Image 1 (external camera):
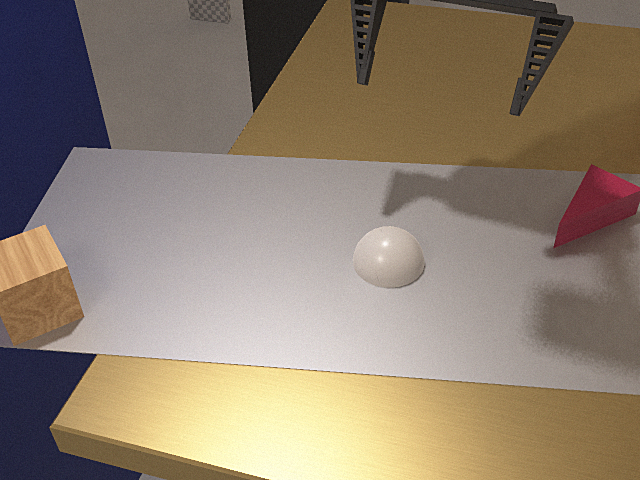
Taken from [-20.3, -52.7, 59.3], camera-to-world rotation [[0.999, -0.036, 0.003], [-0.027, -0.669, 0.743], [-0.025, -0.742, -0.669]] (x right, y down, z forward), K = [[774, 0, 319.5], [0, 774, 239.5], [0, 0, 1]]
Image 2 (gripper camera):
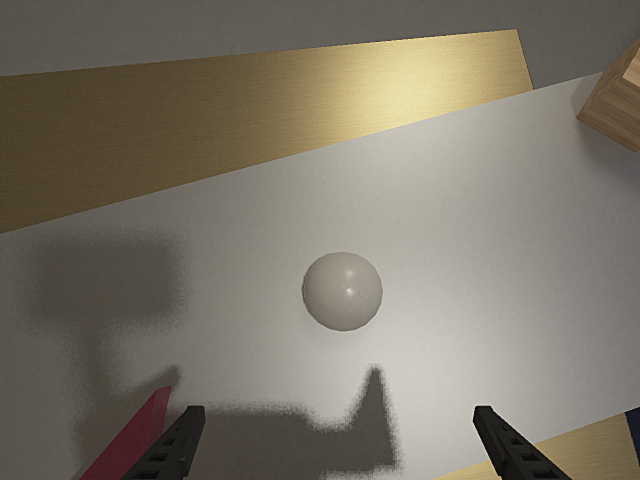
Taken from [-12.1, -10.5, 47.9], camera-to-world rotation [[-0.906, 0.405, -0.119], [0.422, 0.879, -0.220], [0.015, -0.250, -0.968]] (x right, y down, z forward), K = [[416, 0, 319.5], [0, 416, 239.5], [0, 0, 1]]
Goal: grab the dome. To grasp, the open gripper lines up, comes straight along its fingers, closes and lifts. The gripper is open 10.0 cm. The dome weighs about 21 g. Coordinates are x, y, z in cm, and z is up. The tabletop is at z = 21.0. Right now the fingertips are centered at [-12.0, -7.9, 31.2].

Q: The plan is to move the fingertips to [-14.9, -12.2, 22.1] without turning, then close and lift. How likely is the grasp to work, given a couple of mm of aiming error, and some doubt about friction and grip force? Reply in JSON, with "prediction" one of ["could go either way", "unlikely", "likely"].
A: {"prediction": "could go either way"}
